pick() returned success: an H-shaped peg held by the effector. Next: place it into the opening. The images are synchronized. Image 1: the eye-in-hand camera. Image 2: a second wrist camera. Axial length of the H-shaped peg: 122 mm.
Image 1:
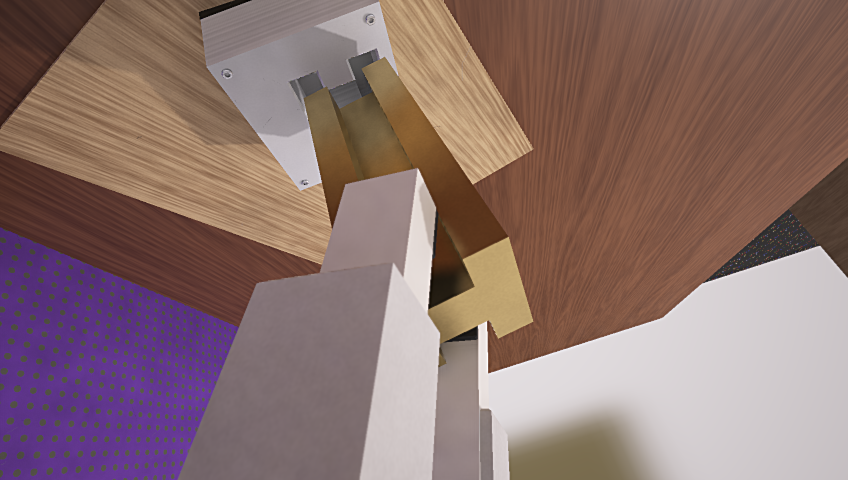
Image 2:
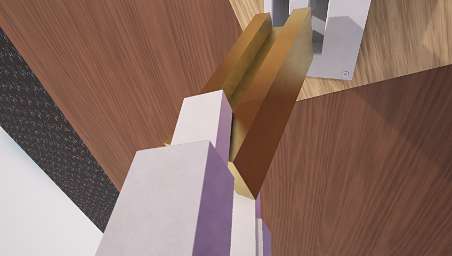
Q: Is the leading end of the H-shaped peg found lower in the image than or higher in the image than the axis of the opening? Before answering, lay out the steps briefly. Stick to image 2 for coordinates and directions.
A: Tip at (285, 36), opening at (297, 27)
Gap along the axis ≈ 16.1 mm
Pushed straight in, it lands at (290, 30)
Its miss has a component of 4.3 px toward the bottom of the picture
Scale that way ≈ 1.32 px/mm
Offset = 4.3 / 1.32 = 3.3 mm
Answer: lower
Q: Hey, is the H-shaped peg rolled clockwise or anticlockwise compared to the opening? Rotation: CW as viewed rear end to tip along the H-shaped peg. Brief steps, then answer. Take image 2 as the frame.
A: Across its tip, its midline runs from (261, 38) to (312, 34)
Matched to the opening, that would run from (260, 36) to (312, 37)
So it's rolled about 5° anticlockwise
Answer: anticlockwise
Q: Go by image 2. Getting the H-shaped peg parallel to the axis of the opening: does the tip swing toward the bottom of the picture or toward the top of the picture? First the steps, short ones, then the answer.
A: Tip at (285, 36)
50 mm back along its center line: (261, 79)
If it were straight, that would be at (261, 60)
The difference has a component of 20.1 px toward the bottom of the picture
At about 1.46 px/mm, that's 20.1 / 1.46 = 13.8 mm
Its rear end leans asin(13.8 / 50) = 16° that way, so its tip points toward the top of the picture
Answer: down
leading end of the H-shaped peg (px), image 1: (364, 115)
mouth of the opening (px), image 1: (347, 101)
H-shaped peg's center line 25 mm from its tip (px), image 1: (375, 141)
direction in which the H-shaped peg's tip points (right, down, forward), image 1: [-0.30, -0.65, 0.70]
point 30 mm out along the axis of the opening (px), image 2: (286, 38)
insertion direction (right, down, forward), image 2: [0.47, -0.58, 0.67]
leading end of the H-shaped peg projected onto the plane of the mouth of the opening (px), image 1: (355, 93)
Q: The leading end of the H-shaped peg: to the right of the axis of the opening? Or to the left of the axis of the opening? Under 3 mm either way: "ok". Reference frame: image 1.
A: right
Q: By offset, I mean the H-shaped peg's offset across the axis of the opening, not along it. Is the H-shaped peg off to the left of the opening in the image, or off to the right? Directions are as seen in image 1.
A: It's off to the right.
